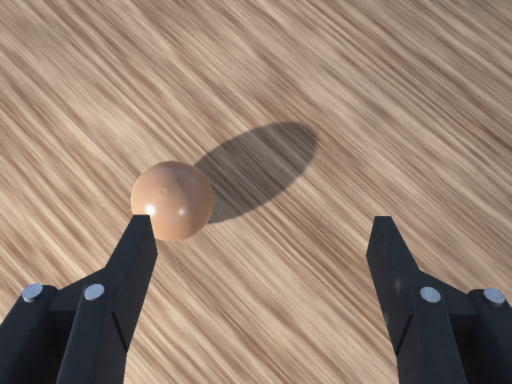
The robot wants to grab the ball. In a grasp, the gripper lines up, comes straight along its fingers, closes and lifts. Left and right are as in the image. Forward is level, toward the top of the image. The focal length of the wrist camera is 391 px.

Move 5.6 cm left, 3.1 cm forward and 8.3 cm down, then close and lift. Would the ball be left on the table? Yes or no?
Yes

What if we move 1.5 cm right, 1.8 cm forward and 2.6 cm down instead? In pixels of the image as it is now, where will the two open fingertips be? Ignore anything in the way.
(212, 197) and (387, 198)

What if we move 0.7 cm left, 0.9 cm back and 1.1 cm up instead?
(119, 260) and (358, 262)

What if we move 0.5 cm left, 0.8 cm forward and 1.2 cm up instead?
(128, 202) and (362, 204)

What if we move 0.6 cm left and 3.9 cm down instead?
(163, 246) and (329, 248)

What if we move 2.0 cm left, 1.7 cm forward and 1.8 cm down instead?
(116, 197) and (300, 198)

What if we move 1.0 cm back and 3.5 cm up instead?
(111, 260) and (413, 262)

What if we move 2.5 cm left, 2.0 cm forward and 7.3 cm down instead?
(145, 214) and (280, 215)
